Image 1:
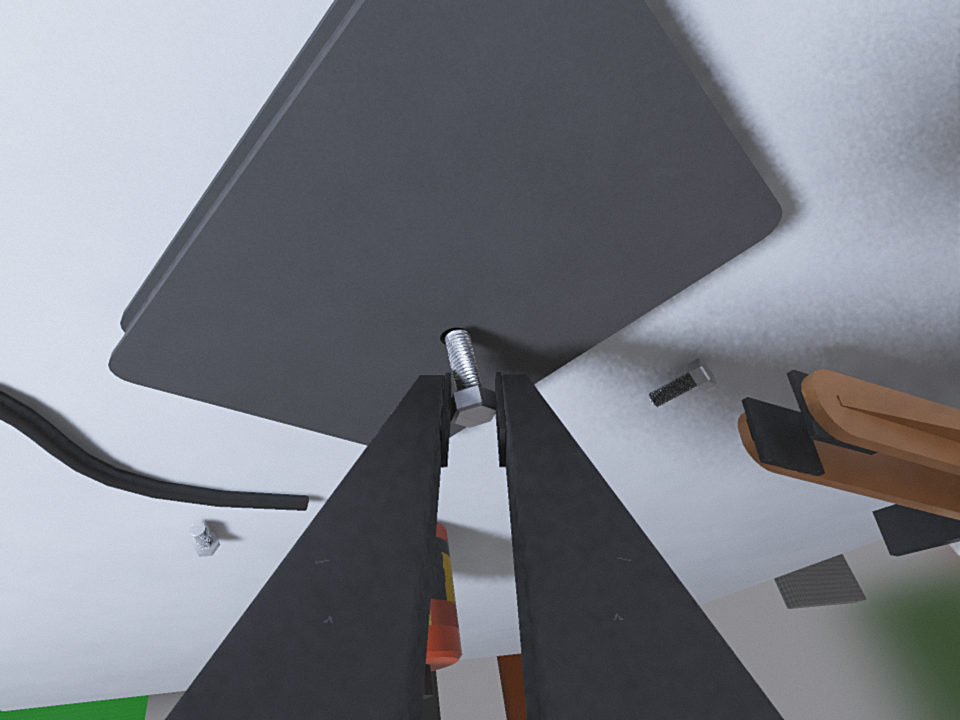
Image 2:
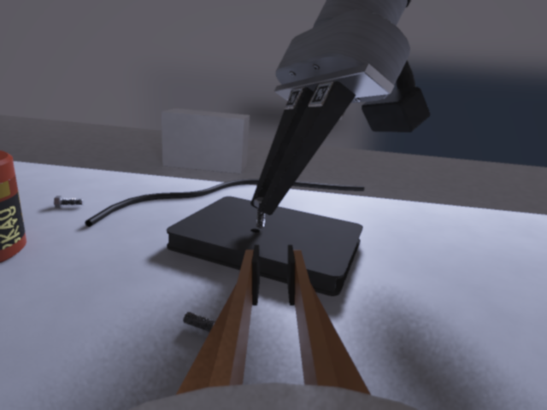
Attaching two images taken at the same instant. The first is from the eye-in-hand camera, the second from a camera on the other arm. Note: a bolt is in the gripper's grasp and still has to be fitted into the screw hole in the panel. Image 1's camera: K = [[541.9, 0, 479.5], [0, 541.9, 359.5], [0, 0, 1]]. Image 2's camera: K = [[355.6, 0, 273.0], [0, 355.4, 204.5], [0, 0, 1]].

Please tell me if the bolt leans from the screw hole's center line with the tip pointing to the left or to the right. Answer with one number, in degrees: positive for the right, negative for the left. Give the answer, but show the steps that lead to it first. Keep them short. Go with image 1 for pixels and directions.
Tip at [457, 337]
20 mm back along its center line: [473, 409]
If it were straight, that would be at [469, 409]
The difference has a component of 3.9 px to the right
At about 4.64 px/mm, that's 3.9 / 4.64 = 0.8 mm
Its back end leans asin(0.8 / 20) = 2° that way, so its tip points to the left
So: -2
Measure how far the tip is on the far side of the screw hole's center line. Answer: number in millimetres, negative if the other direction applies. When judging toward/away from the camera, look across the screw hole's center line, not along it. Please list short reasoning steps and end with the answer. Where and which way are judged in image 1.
Image 1: tip at [457, 337], screw hole at [454, 336]
Image 2: tip at [260, 226], screw hole at [255, 230]
Let g be the gap along the axis, d the offset away from image 1's camera, and s the offset to the right in image 1
s ≈ 0.7 mm
In image 1 it looks 0.1 mm out along the axis: 0.79 g + 0.61 d = 0.1
In image 2 it looks 3.3 mm across the axis (right is positive): -0.89 d + 0.45 s = 3.3
Solving: g = 2.7 mm, d = -3.4 mm
So: -3.4
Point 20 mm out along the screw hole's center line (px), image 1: [466, 406]
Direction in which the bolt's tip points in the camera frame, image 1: [-0.20, -0.81, 0.55]
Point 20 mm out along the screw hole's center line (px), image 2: [257, 205]
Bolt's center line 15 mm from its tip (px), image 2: [261, 208]
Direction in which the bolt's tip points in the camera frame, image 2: [-0.08, 0.92, 0.39]
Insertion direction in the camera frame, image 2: [-0.08, 0.94, 0.34]
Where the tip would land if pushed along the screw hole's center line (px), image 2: [259, 230]
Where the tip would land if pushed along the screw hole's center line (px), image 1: [455, 328]
